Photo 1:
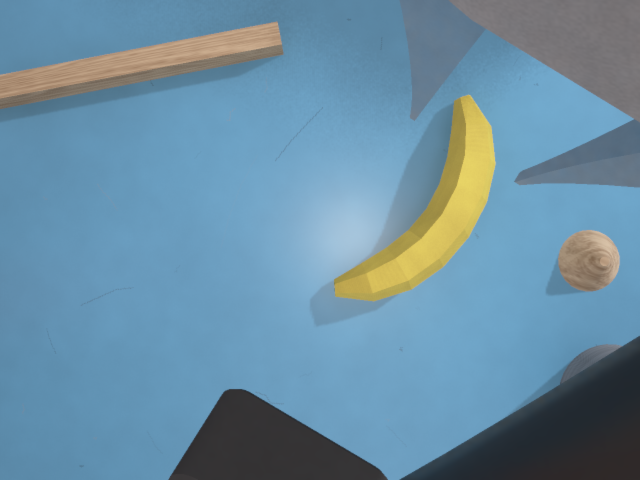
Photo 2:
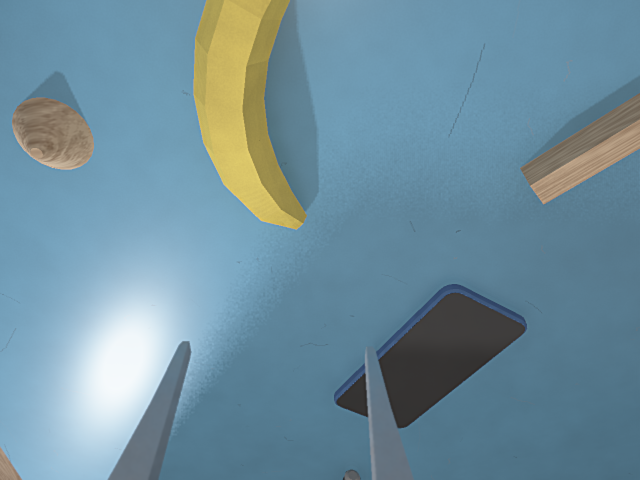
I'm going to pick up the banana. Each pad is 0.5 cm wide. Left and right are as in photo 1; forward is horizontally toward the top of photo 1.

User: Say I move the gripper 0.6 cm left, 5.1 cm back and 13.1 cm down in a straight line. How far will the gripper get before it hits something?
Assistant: All the way
